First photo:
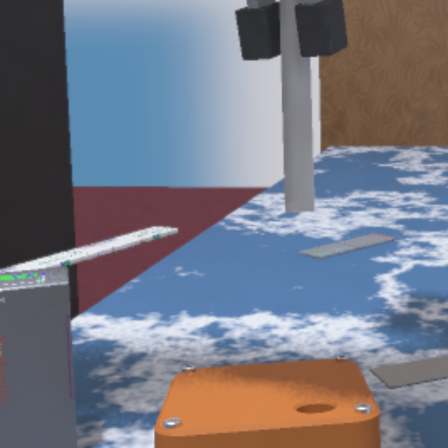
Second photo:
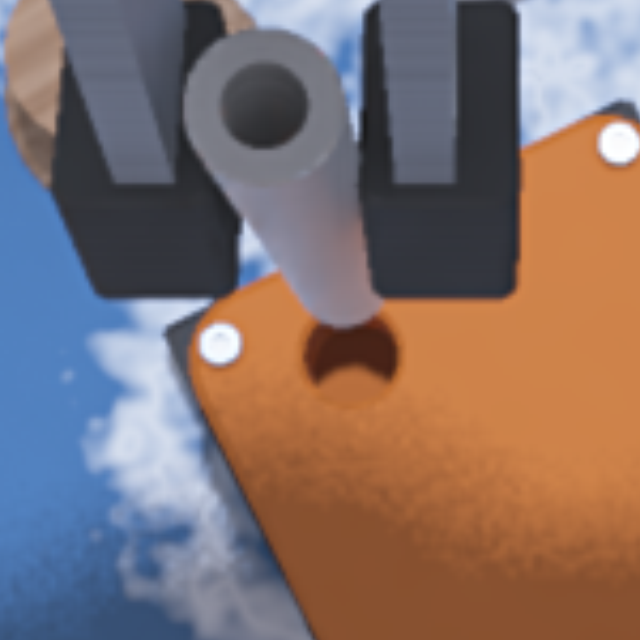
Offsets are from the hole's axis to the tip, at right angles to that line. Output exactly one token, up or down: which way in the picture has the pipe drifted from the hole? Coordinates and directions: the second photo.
up
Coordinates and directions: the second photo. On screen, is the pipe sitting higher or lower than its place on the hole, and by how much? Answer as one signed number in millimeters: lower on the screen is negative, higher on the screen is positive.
+1 mm
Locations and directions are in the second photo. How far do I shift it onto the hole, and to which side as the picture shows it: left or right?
3 mm to the left
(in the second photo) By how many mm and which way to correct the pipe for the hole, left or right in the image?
3 mm left
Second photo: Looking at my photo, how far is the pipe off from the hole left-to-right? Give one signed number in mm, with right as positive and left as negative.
+3 mm
